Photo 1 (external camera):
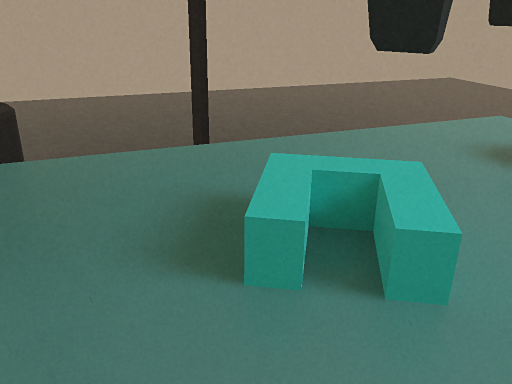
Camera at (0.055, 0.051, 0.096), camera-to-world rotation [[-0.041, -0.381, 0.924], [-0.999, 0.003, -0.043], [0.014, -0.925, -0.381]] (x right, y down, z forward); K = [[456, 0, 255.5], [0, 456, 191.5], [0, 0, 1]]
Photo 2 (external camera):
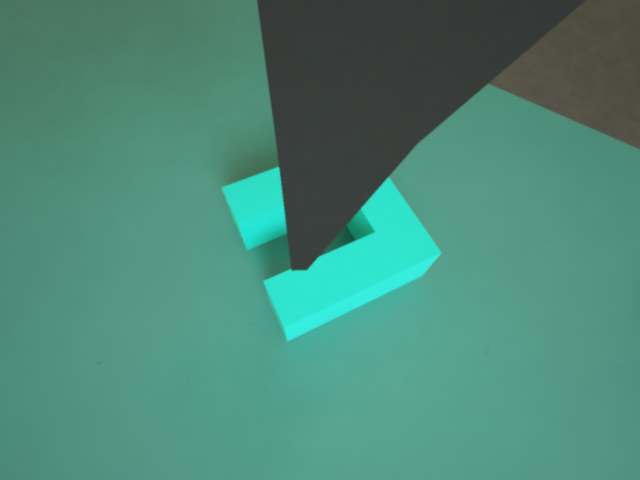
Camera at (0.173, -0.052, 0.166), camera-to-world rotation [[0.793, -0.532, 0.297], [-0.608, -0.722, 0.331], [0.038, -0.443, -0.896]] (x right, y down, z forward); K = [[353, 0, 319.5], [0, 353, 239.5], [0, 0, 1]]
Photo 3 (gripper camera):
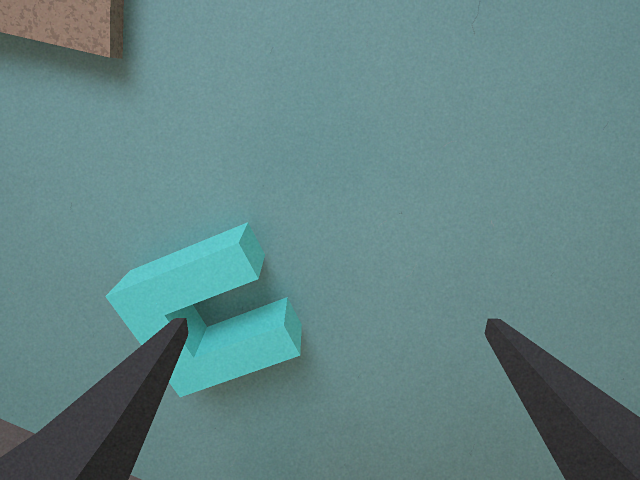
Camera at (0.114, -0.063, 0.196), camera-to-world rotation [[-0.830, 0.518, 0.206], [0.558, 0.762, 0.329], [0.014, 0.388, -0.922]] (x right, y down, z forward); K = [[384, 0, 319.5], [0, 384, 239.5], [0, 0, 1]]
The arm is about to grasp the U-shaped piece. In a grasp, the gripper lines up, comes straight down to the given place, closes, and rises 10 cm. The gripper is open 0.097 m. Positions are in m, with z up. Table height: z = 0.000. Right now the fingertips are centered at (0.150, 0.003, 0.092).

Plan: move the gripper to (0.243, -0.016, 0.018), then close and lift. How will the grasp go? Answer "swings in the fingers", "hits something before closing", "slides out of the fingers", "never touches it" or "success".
success
